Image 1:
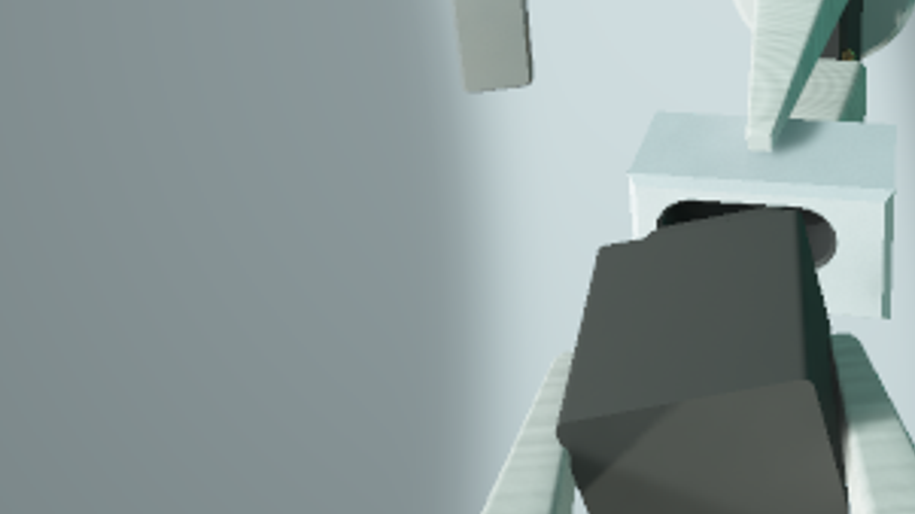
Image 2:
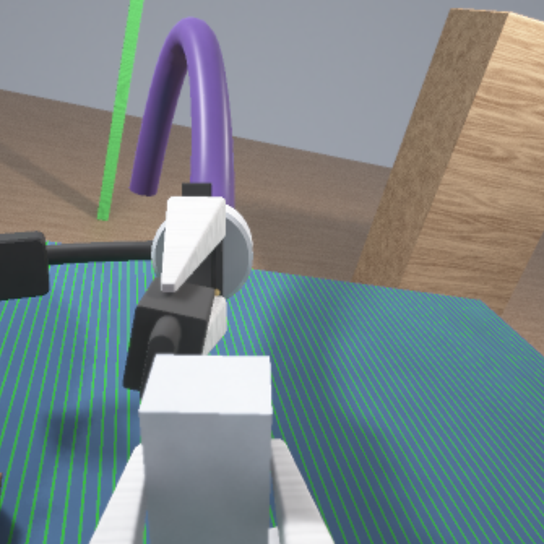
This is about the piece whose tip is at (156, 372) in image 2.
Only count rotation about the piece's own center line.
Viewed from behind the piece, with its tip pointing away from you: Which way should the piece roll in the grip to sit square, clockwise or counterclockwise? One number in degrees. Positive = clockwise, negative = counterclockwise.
12

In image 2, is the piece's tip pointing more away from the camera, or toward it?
toward

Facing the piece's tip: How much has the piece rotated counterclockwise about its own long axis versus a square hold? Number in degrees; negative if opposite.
-12
